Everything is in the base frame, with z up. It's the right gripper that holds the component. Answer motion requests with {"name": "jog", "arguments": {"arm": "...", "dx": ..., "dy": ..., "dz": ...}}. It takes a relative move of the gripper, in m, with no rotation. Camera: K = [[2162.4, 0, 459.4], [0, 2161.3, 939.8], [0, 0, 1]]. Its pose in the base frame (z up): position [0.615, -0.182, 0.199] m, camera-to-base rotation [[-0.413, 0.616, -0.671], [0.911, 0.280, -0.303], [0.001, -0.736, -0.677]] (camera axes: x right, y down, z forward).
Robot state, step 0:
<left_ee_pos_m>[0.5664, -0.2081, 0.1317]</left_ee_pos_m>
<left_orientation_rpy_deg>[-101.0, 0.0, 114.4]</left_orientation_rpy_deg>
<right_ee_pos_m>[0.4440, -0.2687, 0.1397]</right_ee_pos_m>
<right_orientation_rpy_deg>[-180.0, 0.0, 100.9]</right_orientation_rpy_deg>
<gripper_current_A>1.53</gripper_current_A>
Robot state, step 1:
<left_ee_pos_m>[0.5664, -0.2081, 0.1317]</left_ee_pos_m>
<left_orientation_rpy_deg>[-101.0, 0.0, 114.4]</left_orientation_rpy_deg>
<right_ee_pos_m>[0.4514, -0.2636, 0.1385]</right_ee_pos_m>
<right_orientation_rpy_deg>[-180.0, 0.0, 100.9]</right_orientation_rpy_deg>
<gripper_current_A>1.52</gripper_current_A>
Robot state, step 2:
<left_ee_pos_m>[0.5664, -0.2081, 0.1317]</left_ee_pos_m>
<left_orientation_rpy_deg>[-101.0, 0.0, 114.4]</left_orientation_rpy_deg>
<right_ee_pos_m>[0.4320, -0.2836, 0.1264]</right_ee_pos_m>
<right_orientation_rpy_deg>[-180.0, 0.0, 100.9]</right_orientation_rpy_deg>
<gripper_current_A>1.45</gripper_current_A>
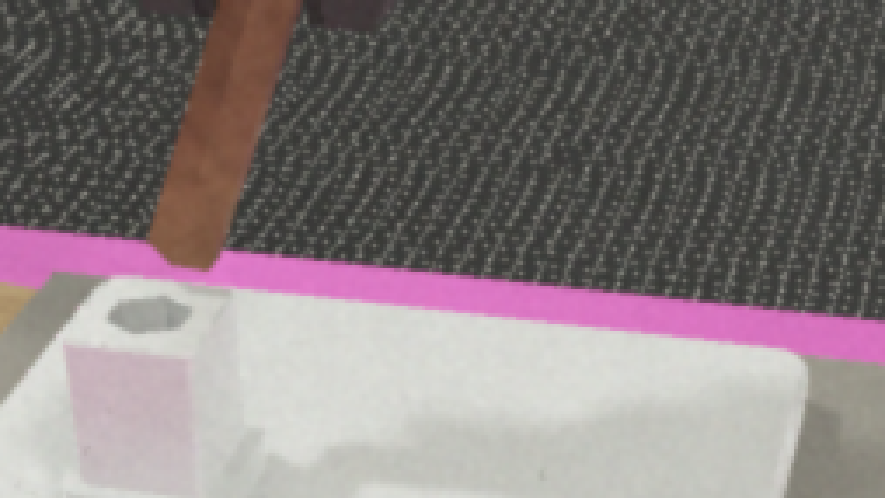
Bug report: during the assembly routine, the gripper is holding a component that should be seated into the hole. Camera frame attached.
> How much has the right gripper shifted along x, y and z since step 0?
[-0.0120, -0.0149, -0.0133]

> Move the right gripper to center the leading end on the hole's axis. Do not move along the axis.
{"name": "jog", "arguments": {"arm": "right", "dx": 0.0089, "dy": 0.0010, "dz": 0.0000}}

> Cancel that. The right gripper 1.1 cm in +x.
{"name": "jog", "arguments": {"arm": "right", "dx": 0.0110, "dy": 0.0000, "dz": 0.0000}}
